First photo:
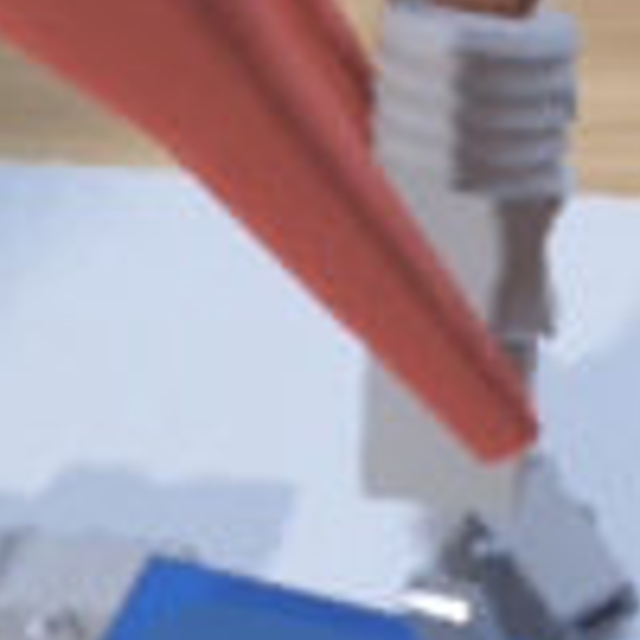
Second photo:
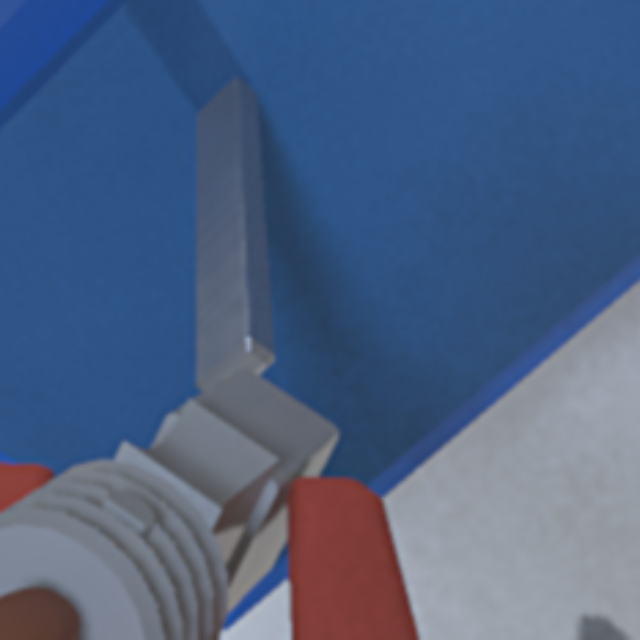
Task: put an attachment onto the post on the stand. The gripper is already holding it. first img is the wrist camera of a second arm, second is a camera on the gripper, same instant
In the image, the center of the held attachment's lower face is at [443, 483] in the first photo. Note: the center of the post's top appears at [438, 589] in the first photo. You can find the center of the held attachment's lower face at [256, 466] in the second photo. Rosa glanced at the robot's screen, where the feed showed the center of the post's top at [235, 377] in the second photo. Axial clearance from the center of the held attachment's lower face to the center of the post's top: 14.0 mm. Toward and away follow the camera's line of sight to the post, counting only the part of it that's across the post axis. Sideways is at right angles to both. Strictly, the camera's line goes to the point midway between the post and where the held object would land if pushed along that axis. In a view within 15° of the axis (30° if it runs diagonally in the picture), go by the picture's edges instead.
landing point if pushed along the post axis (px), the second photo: [250, 341]
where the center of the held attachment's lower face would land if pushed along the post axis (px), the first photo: [483, 584]
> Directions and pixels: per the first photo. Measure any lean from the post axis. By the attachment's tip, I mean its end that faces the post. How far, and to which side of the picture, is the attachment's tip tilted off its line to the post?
23° to the left
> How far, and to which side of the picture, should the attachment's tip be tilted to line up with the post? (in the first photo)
23° to the right
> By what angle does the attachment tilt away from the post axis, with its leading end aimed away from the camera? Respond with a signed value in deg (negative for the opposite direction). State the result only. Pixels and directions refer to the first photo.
-24
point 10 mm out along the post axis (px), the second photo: [238, 465]
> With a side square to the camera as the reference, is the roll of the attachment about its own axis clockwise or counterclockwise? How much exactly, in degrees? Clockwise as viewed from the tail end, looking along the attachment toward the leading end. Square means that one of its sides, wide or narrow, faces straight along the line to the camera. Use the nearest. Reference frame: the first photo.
clockwise, 4°
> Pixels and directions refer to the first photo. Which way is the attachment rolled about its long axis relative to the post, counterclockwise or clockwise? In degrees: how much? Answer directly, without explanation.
counterclockwise, 19°
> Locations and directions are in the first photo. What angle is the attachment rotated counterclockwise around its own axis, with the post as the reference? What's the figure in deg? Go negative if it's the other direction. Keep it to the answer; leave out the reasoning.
+19
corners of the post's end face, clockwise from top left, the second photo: [203, 390], [248, 349], [268, 363], [222, 404]
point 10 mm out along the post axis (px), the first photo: [408, 519]
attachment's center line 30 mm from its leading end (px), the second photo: [77, 616]
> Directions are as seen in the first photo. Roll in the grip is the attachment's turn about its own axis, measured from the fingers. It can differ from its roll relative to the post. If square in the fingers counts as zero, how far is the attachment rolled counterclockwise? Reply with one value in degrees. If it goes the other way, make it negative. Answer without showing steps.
-25
